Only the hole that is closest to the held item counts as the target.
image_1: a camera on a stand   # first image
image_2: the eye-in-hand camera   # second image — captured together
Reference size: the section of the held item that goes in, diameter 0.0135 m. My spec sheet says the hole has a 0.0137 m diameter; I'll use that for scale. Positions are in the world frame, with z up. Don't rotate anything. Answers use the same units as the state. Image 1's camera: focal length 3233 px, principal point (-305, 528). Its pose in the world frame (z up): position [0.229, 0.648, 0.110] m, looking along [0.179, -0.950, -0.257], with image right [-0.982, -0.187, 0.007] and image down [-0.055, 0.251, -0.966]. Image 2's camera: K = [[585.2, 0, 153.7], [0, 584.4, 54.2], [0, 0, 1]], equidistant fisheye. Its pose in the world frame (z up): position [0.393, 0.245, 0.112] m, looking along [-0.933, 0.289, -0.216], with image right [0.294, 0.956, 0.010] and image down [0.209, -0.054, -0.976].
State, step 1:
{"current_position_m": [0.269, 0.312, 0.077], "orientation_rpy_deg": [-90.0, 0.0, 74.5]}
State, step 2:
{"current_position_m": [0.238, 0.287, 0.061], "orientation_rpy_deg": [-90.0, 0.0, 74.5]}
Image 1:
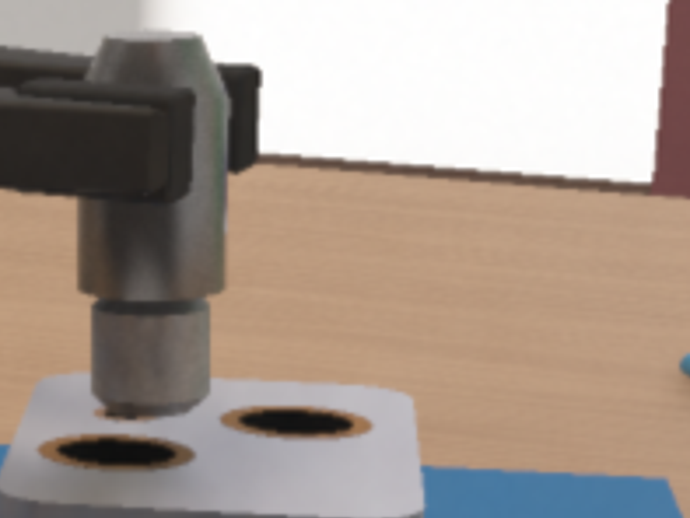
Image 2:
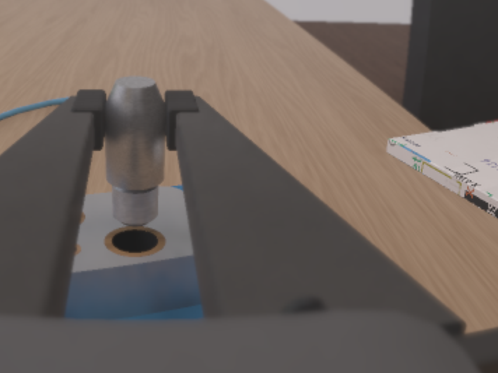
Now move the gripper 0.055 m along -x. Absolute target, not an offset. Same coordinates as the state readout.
[0.183, 0.287, 0.061]
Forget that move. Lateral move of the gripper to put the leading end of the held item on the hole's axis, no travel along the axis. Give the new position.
[0.242, 0.286, 0.061]
